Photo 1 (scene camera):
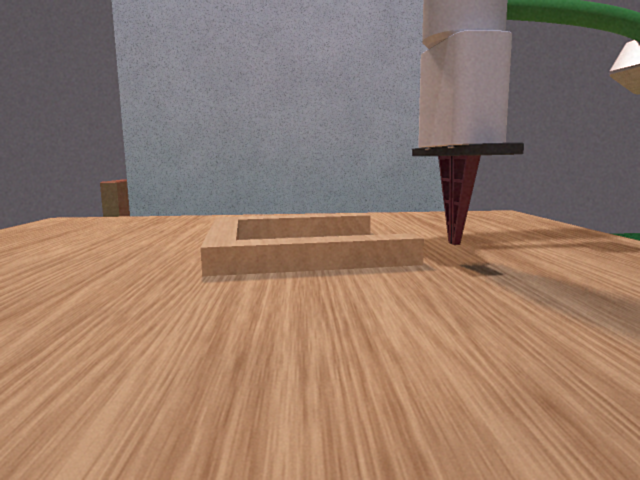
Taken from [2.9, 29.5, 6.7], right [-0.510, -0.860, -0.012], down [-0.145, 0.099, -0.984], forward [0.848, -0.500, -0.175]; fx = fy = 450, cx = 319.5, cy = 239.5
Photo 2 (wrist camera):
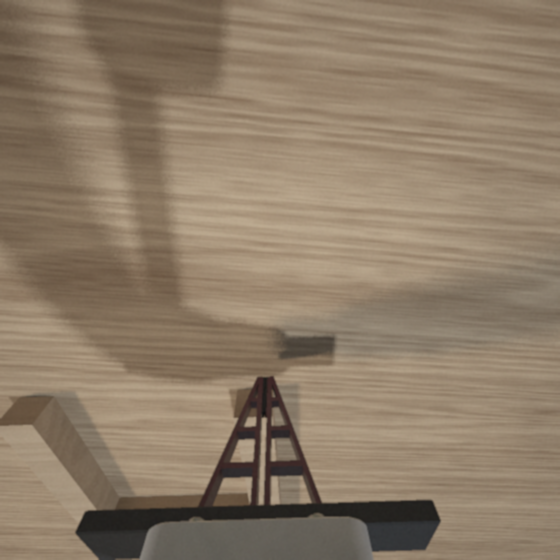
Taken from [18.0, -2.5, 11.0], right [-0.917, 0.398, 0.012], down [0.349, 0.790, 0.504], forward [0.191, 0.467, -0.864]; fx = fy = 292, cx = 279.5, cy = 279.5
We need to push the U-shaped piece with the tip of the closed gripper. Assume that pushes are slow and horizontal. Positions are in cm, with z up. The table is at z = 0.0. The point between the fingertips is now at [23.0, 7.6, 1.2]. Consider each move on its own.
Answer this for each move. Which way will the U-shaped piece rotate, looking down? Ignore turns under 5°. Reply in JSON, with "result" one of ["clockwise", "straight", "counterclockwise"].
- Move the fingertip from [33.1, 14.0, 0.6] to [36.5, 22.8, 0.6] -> {"result": "straight"}
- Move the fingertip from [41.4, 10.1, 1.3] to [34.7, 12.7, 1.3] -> {"result": "clockwise"}
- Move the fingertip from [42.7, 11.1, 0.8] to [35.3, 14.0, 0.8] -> {"result": "straight"}
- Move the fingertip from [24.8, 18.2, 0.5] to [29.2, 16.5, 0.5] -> {"result": "straight"}
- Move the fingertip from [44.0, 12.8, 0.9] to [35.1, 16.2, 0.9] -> {"result": "counterclockwise"}
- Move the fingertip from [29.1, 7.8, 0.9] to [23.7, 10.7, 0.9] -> {"result": "clockwise"}
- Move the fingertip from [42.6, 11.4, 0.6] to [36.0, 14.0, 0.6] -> {"result": "straight"}
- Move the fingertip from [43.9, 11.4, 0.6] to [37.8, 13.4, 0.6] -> {"result": "straight"}
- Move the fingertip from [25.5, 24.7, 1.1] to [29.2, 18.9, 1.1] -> {"result": "straight"}
